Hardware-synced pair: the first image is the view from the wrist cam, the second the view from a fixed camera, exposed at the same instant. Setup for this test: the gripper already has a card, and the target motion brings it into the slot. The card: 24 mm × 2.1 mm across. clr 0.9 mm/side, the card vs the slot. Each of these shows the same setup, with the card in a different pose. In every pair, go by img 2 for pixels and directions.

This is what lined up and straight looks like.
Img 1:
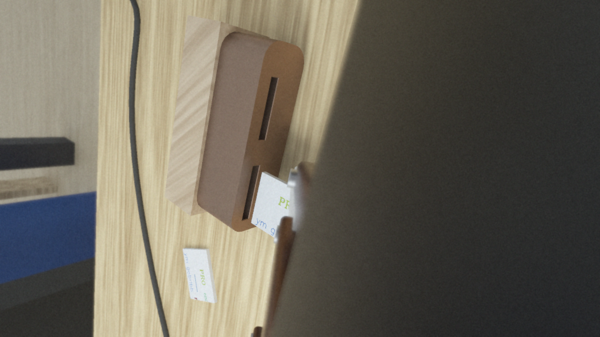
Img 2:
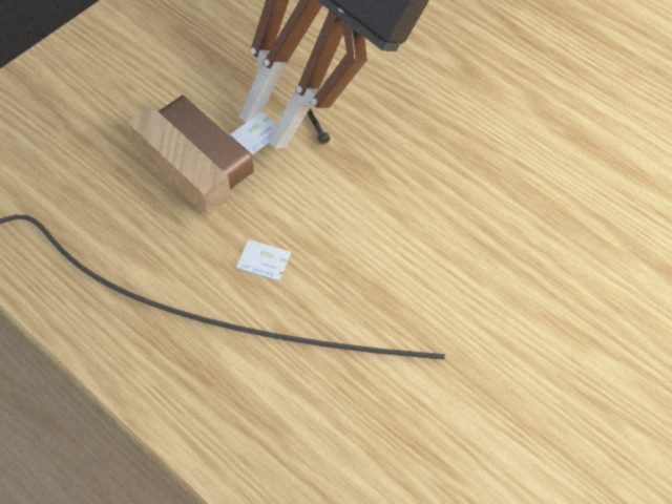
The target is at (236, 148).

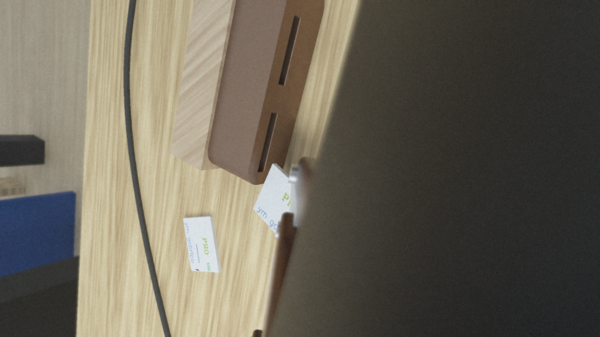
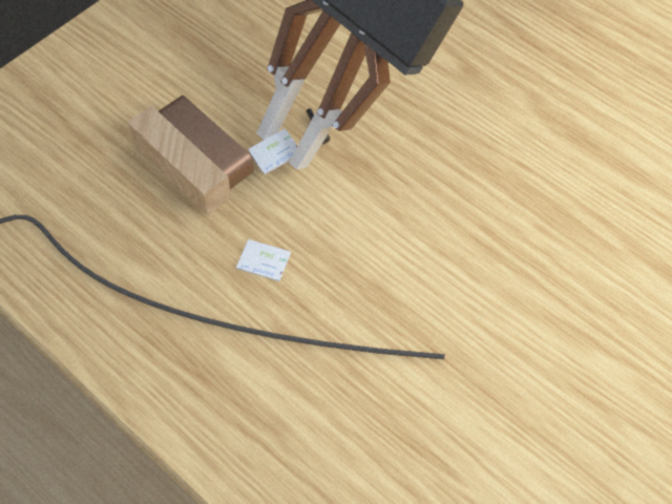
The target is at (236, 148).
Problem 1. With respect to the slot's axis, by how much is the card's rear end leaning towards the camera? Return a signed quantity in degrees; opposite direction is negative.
14
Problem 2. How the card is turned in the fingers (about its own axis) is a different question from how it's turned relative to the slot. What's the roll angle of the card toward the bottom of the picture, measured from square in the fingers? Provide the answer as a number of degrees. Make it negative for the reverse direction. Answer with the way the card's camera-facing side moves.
-1
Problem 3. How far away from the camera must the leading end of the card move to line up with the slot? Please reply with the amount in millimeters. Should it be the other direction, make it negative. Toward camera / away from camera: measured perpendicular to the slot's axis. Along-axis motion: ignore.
8.7
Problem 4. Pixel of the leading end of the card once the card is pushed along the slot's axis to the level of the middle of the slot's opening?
(253, 164)

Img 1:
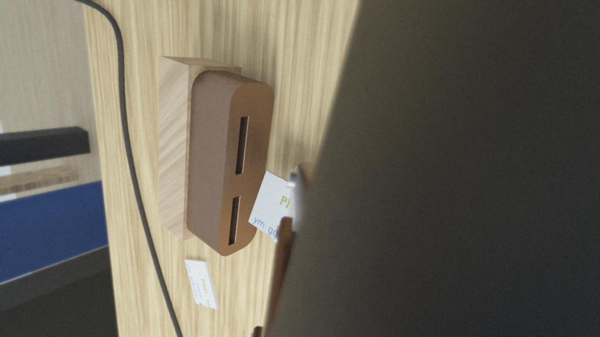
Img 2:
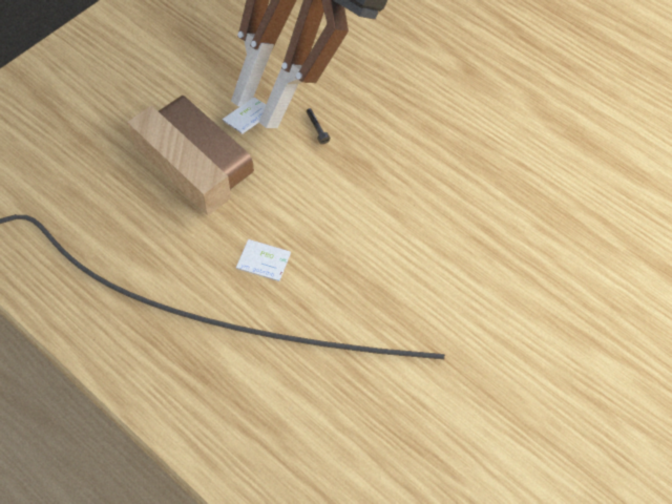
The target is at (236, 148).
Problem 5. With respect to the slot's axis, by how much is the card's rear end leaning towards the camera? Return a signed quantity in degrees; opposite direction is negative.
1
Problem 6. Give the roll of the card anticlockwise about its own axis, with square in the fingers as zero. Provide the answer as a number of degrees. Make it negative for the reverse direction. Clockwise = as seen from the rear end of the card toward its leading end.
-9
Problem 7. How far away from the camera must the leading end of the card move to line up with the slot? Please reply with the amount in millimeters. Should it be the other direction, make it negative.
-11.0
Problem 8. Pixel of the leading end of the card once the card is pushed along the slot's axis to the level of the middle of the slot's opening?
(220, 135)

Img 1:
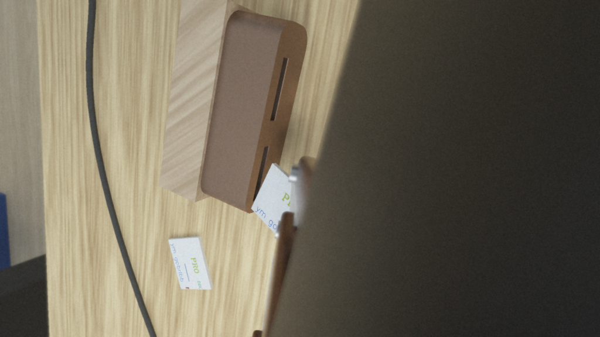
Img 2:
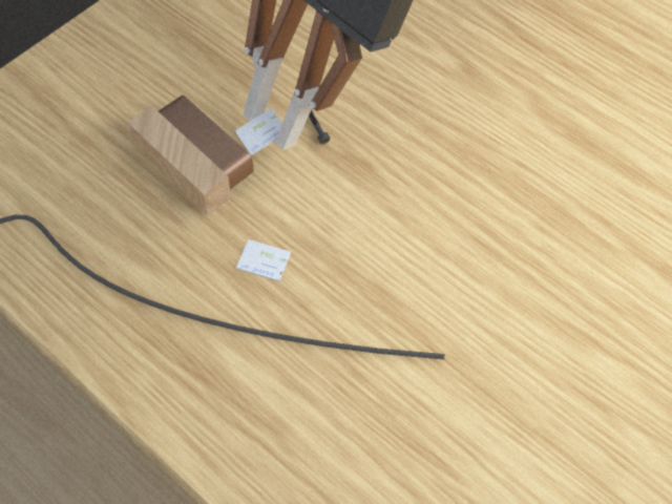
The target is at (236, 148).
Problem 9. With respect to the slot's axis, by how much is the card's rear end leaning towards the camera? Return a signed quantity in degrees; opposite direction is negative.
20
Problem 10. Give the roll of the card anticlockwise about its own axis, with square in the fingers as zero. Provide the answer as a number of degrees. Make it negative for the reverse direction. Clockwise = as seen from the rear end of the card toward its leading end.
-2
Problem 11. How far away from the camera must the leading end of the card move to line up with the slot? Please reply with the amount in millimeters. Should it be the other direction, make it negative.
5.5
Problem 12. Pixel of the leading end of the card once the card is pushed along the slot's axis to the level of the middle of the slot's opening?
(238, 146)

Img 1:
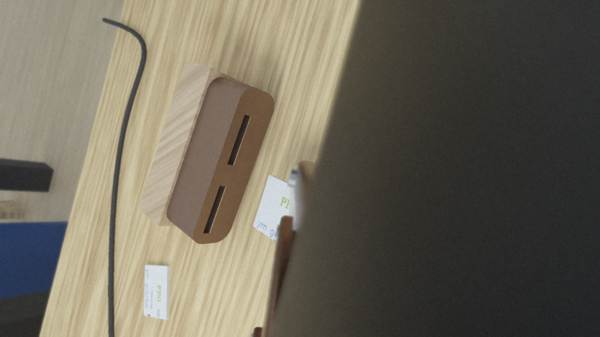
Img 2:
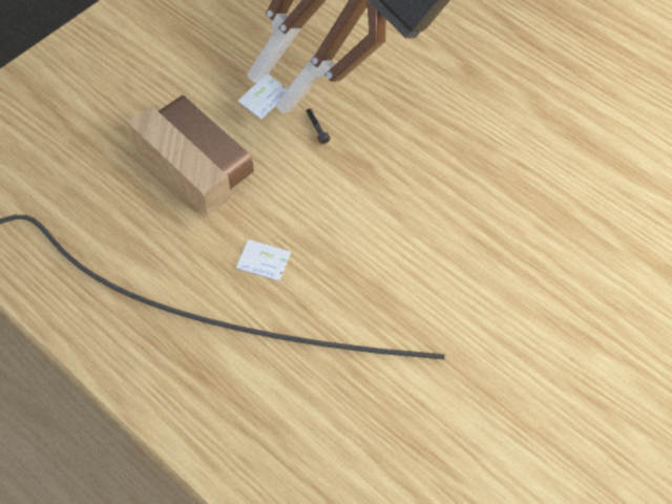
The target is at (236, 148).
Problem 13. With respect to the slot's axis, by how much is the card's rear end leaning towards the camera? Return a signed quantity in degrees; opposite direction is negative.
6
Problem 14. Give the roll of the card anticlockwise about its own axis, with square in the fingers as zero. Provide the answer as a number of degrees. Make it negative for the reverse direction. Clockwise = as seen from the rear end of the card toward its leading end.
-11
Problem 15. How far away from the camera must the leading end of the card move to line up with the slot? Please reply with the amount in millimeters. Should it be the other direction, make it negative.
-6.9
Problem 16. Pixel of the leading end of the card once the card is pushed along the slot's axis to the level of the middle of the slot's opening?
(219, 131)
